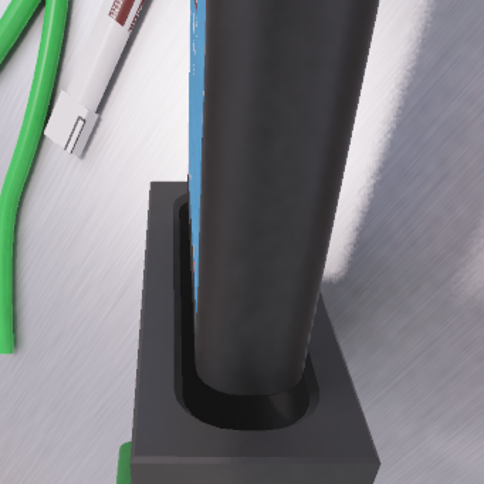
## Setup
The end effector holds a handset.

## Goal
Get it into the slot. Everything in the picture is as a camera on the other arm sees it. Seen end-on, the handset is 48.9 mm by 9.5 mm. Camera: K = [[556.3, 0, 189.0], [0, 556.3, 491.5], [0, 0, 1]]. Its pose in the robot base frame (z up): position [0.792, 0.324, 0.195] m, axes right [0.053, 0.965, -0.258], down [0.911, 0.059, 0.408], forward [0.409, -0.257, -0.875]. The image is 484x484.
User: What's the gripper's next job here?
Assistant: It's lined up and straight, so guide it straight in.

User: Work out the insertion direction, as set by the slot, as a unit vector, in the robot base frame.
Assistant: [0.91, -0.17, -0.38]

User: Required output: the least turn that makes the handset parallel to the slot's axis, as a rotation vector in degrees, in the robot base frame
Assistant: [0, 0, 0]

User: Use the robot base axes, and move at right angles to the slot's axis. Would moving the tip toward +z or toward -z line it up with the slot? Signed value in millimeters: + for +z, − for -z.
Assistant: 0.0

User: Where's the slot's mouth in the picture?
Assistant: (231, 277)

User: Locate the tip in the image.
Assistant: (232, 264)

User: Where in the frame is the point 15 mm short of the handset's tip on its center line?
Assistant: (244, 110)

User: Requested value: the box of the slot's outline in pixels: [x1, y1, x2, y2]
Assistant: [178, 191, 319, 423]

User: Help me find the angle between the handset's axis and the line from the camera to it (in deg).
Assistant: 64°

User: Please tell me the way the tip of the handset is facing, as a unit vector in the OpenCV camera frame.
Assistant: [-0.02, 0.66, 0.75]

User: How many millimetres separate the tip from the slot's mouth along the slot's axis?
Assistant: 1.6 mm

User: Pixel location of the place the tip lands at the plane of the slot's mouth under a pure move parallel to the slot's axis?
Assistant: (231, 277)

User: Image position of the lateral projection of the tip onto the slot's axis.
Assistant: (232, 264)
